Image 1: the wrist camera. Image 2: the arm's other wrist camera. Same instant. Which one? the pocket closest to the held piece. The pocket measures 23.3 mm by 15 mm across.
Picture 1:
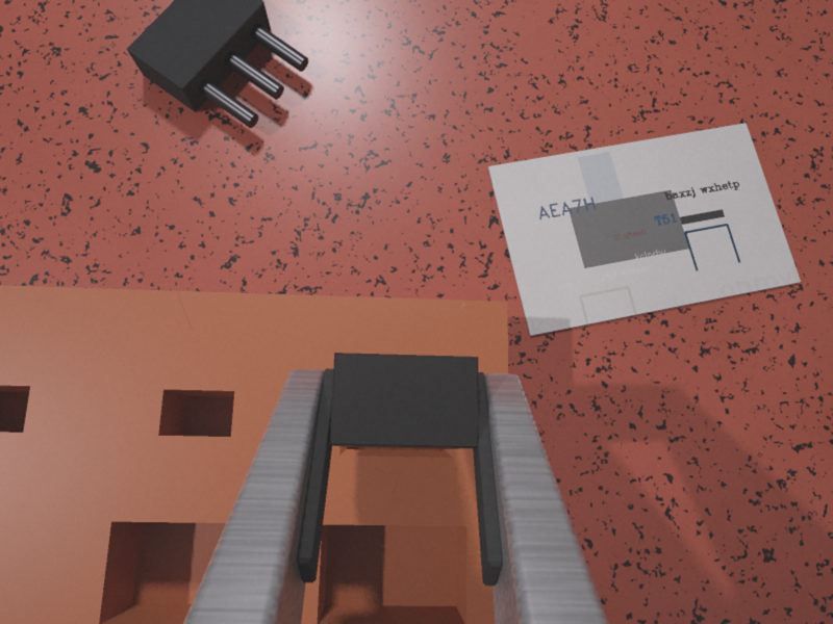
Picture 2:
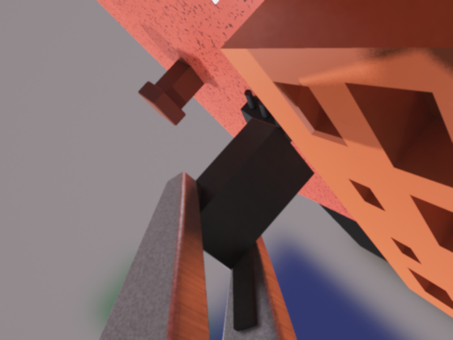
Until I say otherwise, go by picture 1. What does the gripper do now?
It's lined up and straight, so guide it straight in.
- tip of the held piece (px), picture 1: (398, 414)
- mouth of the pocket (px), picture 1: (397, 417)
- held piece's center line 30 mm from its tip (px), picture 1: (403, 404)
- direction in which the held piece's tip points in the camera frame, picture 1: [-0.06, 0.22, 0.97]
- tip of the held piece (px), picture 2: (283, 145)
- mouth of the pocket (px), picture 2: (310, 113)
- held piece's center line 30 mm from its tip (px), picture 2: (219, 217)
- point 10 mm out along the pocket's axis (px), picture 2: (289, 137)
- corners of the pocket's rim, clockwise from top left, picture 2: (277, 84), (307, 89), (343, 143), (312, 133)
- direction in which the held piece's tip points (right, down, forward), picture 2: [0.66, -0.74, 0.07]
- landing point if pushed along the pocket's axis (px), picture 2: (310, 114)
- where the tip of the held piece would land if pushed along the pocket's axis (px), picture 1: (396, 417)
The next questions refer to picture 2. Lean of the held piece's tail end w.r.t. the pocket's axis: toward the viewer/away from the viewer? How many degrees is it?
0 degrees
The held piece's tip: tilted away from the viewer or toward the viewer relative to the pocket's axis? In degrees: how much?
0 degrees
